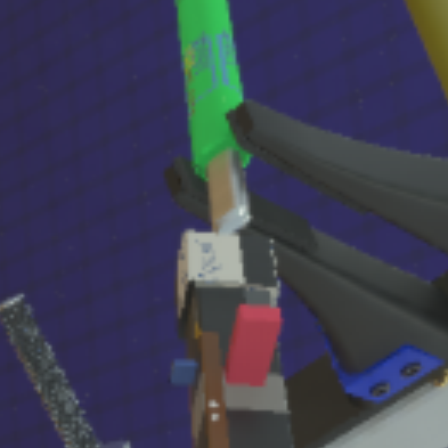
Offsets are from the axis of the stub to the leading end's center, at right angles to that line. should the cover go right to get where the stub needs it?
yes
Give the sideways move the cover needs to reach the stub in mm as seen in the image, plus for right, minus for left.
+2 mm
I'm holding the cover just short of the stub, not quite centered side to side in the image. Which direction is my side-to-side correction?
Rightward.
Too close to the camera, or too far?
Too close.
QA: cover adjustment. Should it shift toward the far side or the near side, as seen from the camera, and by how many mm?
Far side, 5 mm
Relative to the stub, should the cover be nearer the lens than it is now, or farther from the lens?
Farther
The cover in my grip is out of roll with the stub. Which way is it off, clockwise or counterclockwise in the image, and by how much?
Clockwise, by 46°.
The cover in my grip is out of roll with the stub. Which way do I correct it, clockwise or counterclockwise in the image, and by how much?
Counterclockwise, by 46°.
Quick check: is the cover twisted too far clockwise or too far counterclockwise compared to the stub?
clockwise
